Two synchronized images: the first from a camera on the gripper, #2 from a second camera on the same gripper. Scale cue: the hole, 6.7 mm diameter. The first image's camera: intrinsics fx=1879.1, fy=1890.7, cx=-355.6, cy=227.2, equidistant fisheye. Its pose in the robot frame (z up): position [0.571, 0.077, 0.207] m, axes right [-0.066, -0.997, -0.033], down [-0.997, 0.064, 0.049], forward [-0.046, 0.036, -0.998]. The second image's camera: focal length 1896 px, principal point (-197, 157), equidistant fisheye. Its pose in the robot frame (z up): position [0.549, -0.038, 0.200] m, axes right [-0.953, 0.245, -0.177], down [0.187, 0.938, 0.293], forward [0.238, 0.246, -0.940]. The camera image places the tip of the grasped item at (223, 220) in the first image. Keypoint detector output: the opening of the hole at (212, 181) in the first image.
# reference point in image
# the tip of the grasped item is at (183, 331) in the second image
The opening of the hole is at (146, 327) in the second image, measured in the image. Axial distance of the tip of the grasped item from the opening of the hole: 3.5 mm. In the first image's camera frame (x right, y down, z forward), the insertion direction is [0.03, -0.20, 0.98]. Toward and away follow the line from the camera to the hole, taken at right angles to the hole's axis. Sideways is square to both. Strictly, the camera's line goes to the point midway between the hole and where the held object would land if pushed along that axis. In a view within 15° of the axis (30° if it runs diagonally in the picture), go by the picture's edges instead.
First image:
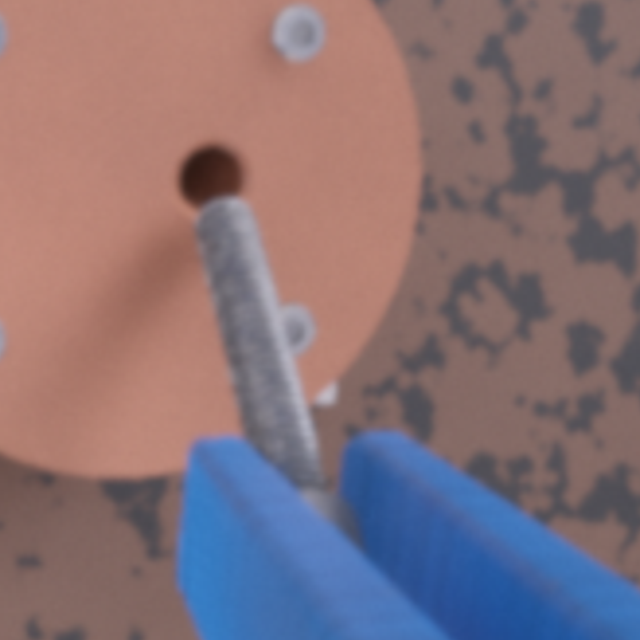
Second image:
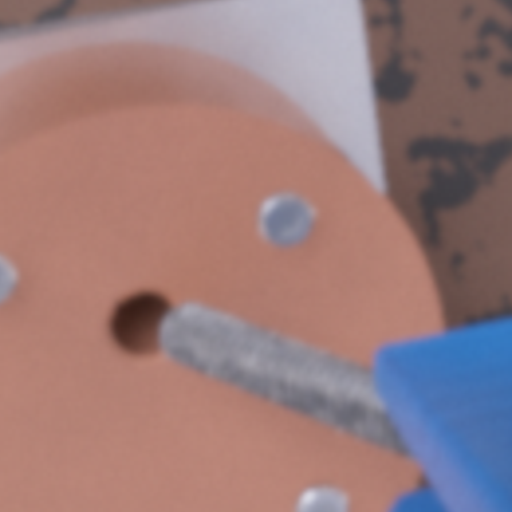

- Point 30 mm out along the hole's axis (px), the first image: (310, 249)
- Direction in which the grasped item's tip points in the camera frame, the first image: [0.05, -0.66, 0.75]
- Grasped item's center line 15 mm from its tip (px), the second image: (290, 373)
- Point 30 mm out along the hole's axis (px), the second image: (199, 457)
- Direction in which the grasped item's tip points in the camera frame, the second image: [-0.47, -0.18, 0.87]
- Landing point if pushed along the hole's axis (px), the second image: (177, 318)
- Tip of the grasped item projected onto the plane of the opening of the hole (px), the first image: (214, 213)
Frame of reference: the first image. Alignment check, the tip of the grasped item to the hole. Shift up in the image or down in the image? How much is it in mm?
3.1 mm up
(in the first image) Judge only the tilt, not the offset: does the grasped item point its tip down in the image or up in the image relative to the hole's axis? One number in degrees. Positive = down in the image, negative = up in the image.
-30
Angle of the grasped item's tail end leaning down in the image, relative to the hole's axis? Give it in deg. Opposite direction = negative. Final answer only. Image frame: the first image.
30
